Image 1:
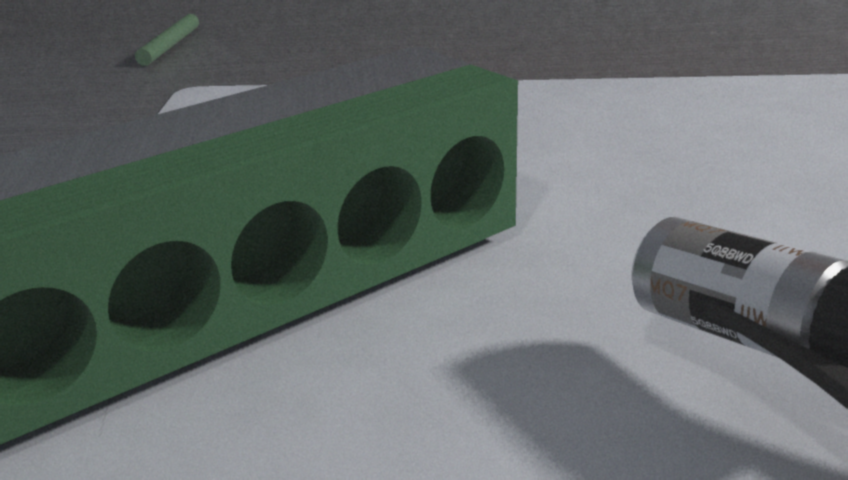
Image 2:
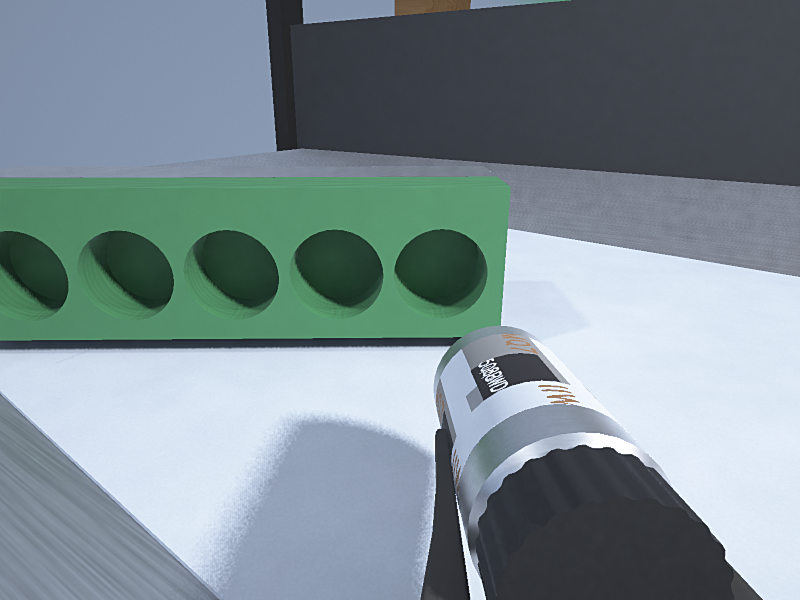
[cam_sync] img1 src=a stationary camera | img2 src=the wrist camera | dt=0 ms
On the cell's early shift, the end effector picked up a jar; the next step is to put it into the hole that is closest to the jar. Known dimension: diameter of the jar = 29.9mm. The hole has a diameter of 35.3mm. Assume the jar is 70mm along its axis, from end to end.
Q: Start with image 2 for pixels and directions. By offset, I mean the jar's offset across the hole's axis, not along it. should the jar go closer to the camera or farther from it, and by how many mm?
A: closer to the camera, 2 mm
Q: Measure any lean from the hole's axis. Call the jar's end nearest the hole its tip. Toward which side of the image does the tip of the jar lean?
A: Left
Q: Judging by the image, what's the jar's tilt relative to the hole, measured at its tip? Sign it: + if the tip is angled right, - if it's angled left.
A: -2.9°
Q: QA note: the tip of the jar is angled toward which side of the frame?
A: Left
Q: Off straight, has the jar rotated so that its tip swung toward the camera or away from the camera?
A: Away from the camera
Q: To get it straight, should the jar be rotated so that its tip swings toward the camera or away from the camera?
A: Toward the camera
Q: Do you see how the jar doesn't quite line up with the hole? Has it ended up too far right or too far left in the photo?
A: It's ended up too far right.
